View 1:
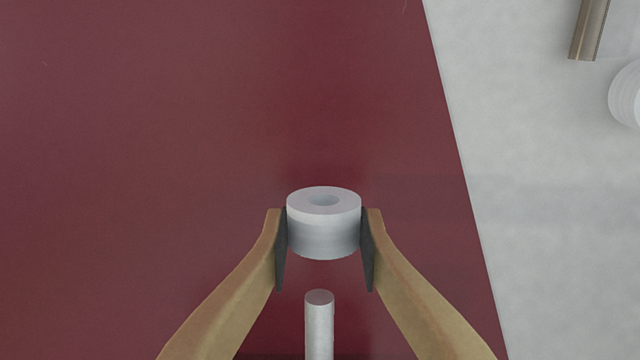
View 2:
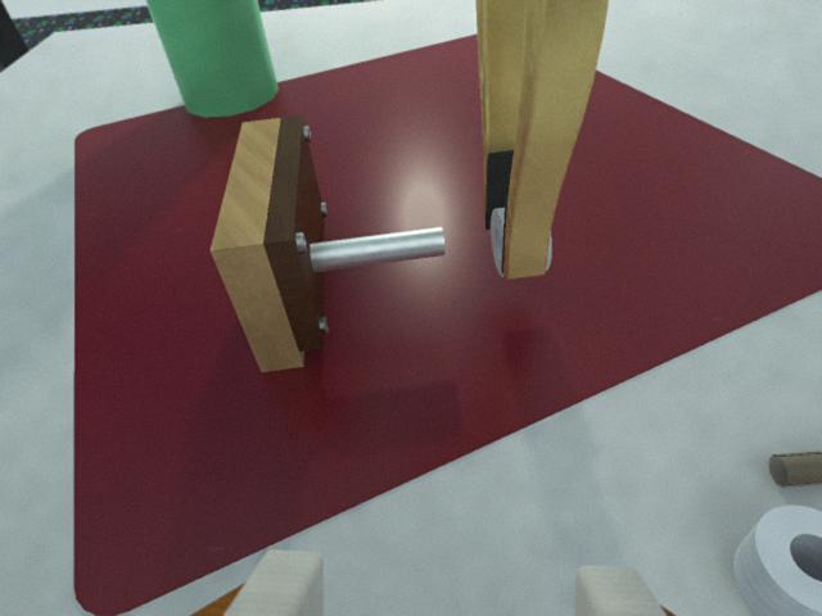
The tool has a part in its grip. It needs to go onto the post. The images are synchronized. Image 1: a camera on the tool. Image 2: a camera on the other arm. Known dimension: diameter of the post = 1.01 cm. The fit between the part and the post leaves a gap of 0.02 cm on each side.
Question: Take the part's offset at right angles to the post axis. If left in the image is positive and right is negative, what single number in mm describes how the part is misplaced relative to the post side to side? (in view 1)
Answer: -1.5 mm

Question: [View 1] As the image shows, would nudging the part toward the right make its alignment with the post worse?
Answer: Yes

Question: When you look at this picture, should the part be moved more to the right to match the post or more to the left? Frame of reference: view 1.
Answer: left

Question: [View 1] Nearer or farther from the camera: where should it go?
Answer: nearer

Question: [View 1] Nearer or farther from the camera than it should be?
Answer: farther

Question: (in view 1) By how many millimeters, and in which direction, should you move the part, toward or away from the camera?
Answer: 2.9 mm toward the camera
